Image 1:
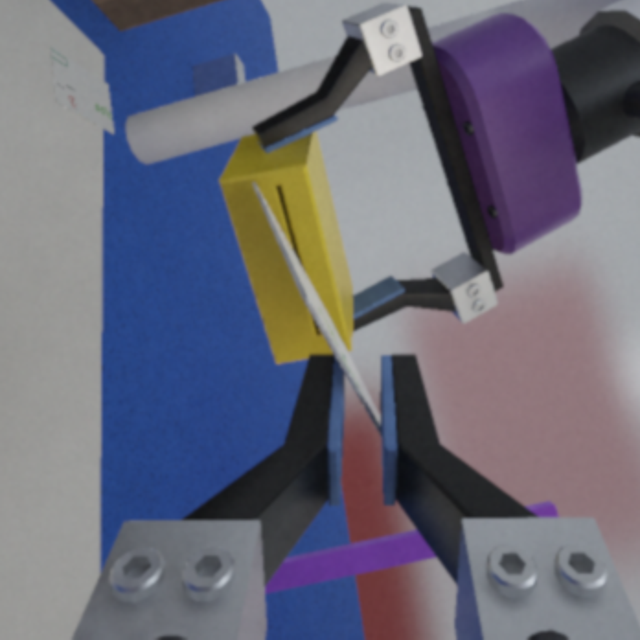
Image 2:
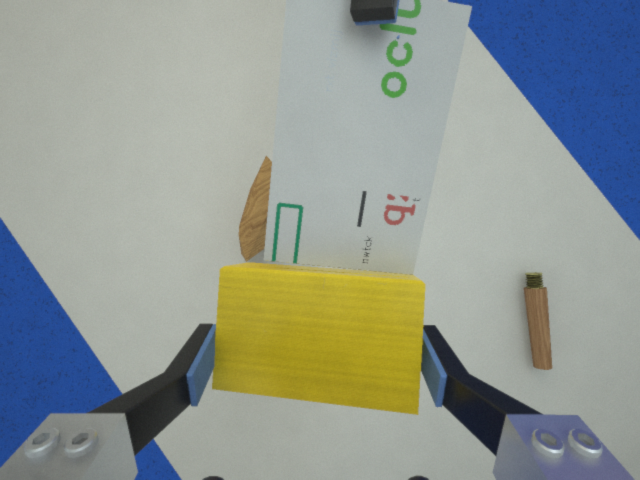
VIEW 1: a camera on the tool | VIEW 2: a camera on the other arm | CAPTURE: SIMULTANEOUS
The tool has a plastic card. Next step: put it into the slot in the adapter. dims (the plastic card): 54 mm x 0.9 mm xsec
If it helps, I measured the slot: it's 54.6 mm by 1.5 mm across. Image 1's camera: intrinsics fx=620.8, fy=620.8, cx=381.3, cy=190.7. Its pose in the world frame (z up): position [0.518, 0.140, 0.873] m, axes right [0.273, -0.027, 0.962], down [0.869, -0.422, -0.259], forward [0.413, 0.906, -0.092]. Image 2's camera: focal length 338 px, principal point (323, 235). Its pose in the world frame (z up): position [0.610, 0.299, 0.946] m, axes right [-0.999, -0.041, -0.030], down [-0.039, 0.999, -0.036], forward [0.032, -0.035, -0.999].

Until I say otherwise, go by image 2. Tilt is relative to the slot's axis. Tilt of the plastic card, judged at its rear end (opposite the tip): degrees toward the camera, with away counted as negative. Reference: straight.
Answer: 17°

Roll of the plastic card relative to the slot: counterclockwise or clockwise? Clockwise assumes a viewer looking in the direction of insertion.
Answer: Counterclockwise

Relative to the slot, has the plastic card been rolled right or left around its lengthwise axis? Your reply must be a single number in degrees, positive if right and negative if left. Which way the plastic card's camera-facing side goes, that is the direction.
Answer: +13

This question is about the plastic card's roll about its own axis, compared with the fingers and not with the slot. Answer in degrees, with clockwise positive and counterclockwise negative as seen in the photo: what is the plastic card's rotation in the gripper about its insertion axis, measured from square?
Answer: -26°

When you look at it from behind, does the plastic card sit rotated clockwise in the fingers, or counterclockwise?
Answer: counterclockwise

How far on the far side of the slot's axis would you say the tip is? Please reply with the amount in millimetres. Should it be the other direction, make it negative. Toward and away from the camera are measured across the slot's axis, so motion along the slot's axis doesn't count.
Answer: -0.1
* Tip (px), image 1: (295, 257)
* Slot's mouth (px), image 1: (299, 265)
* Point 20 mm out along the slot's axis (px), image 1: (293, 301)
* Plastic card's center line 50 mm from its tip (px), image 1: (329, 328)
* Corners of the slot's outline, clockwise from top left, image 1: (276, 189), (281, 188), (319, 333), (315, 333)
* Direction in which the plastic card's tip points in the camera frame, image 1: [-0.29, -0.23, 0.93]
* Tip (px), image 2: (339, 267)
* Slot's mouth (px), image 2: (328, 271)
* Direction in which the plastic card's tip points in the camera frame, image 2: [-0.13, 0.95, 0.27]
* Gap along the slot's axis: 1.6 mm
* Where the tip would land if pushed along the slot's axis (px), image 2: (339, 272)
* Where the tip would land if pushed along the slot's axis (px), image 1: (295, 254)
